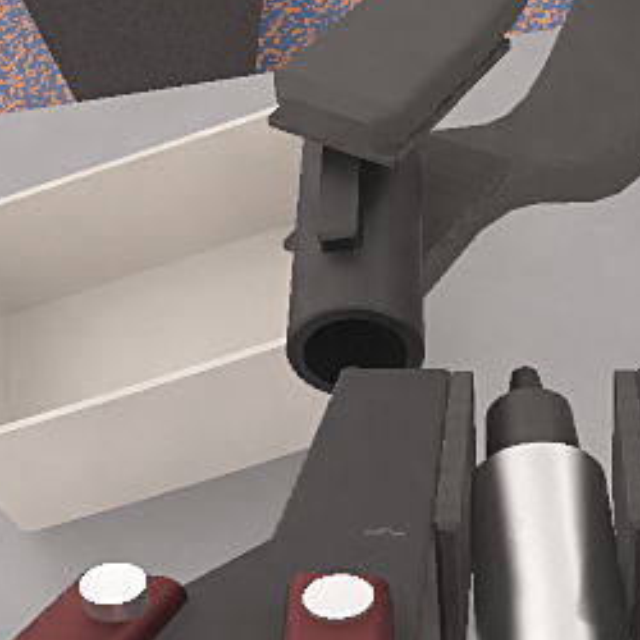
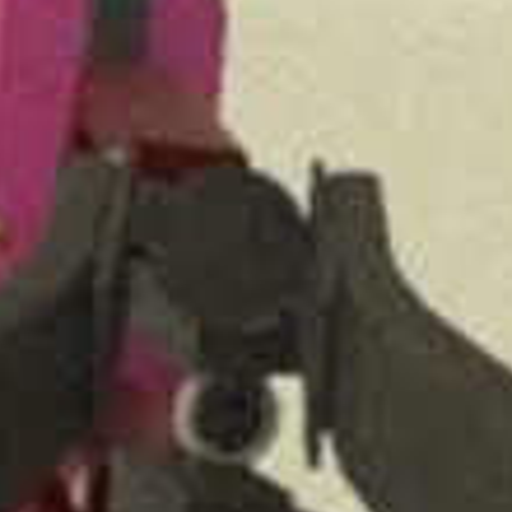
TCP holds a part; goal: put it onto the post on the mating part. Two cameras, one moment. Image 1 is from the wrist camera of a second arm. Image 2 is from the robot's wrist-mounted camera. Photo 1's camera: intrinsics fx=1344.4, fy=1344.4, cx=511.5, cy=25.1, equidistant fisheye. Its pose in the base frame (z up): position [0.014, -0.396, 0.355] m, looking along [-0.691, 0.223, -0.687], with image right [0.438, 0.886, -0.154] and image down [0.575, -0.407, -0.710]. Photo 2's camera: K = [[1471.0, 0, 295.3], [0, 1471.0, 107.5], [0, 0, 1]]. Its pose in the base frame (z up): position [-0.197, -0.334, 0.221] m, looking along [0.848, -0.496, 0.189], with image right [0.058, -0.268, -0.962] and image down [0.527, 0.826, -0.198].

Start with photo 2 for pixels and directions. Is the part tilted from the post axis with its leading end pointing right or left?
Right

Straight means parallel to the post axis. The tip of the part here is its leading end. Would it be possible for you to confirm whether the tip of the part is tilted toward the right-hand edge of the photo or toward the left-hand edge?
It is tilted toward the right-hand edge.

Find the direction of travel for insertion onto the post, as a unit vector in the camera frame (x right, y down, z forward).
[-0.06, 0.16, 0.99]

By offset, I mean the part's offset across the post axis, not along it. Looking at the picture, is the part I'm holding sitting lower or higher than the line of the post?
higher

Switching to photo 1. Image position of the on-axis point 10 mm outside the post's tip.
(516, 302)

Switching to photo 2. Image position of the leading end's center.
(237, 269)

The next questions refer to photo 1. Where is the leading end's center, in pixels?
(355, 355)

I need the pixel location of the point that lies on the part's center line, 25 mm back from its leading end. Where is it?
(360, 183)

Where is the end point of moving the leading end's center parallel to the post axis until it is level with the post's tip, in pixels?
(354, 379)

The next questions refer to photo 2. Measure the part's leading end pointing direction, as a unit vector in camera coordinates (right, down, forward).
[-0.02, 0.16, 0.99]

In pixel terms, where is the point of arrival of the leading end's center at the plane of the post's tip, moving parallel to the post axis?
(237, 271)

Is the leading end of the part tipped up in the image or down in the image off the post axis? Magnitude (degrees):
0°

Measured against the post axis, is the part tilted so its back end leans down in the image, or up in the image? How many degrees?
0°

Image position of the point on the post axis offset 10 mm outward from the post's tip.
(232, 425)

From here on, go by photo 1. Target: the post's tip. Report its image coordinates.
(524, 376)

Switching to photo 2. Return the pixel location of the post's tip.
(231, 421)

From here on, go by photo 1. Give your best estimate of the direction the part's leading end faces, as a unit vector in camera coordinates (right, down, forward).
[0.07, 0.55, -0.83]

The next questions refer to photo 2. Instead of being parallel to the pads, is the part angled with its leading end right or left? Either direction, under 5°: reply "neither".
neither

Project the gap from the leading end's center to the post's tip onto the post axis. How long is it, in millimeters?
3 mm

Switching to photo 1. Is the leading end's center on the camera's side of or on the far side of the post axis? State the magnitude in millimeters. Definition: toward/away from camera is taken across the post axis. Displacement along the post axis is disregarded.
0 mm
